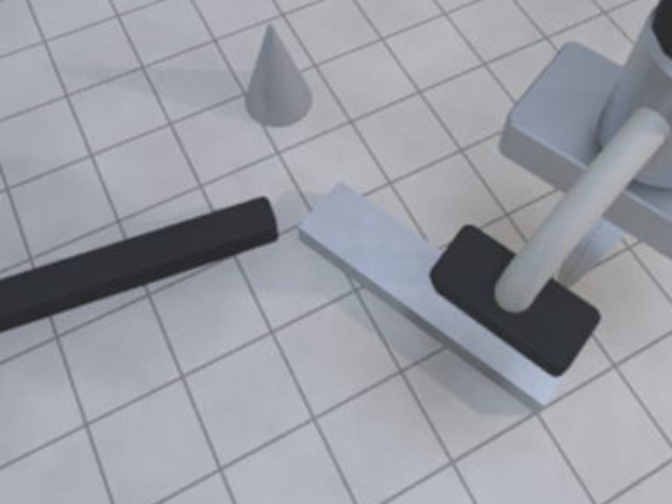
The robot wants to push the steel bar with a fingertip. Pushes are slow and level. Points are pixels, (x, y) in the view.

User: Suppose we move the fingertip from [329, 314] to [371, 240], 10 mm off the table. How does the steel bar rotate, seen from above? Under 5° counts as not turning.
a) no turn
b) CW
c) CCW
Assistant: b
